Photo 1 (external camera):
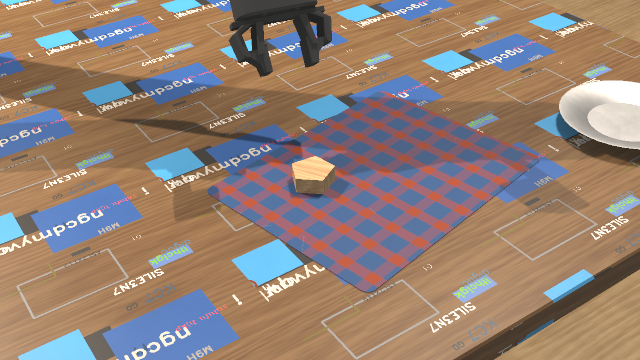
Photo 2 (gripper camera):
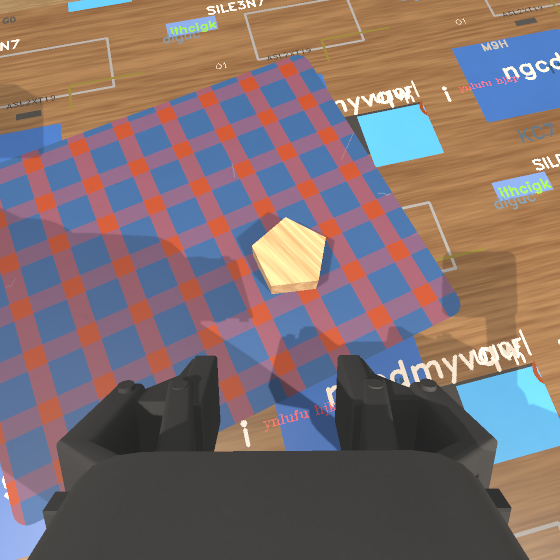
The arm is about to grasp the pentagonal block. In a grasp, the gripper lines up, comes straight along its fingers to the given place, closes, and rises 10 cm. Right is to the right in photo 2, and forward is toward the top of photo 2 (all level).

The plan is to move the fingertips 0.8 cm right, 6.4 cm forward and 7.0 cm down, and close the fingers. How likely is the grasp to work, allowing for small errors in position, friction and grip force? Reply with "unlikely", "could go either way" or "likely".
could go either way

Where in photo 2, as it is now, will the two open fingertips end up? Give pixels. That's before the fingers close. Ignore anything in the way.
(256, 276) and (328, 275)

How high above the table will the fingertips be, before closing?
1.5 cm
